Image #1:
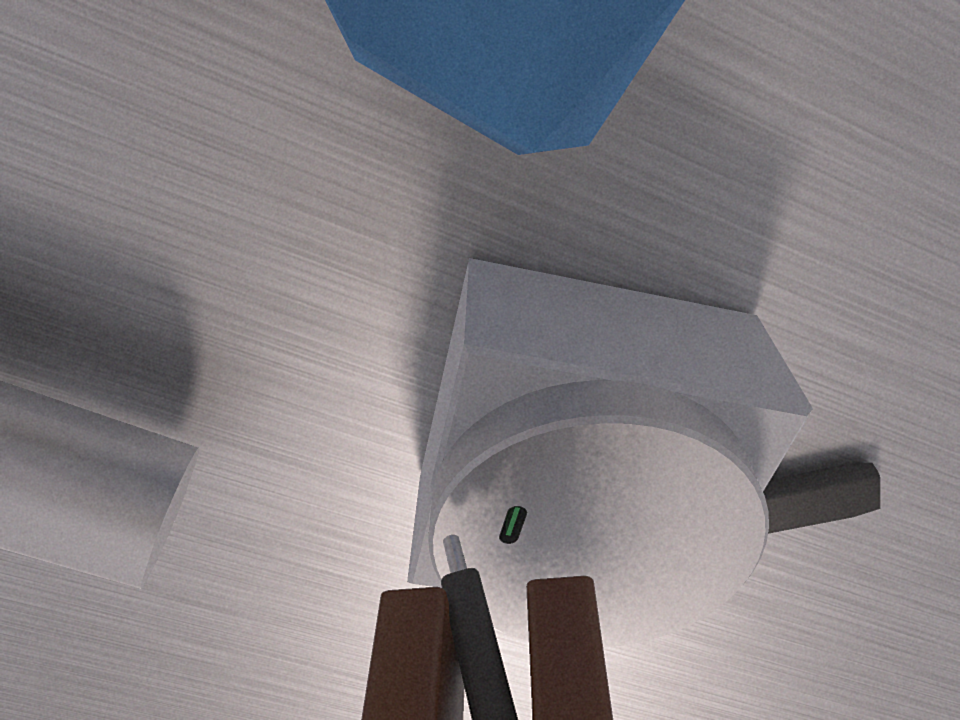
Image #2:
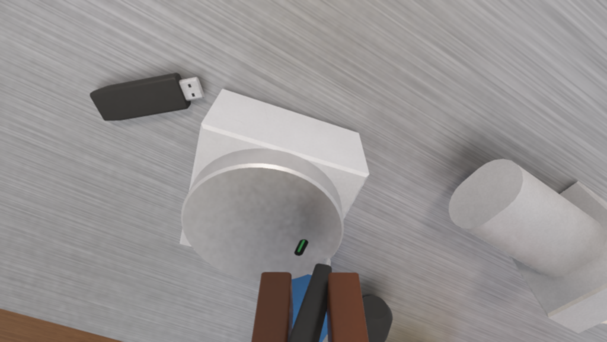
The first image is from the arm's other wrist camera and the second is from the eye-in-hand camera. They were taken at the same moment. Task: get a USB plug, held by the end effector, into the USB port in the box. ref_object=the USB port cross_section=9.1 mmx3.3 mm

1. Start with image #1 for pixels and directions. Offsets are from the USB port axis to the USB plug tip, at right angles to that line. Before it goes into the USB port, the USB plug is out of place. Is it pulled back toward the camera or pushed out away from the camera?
Pulled back

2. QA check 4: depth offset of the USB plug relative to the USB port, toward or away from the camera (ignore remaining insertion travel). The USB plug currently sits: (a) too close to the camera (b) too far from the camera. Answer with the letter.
a

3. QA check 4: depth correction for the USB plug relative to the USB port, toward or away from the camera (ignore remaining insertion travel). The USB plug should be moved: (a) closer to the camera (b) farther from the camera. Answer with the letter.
b

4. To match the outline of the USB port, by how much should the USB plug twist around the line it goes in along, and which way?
Clockwise, 20°.

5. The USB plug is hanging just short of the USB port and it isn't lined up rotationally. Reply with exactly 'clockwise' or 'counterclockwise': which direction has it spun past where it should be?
counterclockwise

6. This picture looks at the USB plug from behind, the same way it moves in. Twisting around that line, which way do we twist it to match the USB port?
Clockwise.

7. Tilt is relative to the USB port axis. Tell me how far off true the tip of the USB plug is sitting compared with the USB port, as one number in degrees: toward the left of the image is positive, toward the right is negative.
15°

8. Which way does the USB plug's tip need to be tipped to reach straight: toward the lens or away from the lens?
Away from the lens, by 14°.

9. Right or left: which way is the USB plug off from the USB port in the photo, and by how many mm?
Left, 9.4 mm

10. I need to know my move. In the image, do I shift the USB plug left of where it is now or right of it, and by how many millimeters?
Right of it, 9.4 mm

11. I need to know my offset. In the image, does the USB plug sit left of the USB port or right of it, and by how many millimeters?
Left of it, 9.4 mm
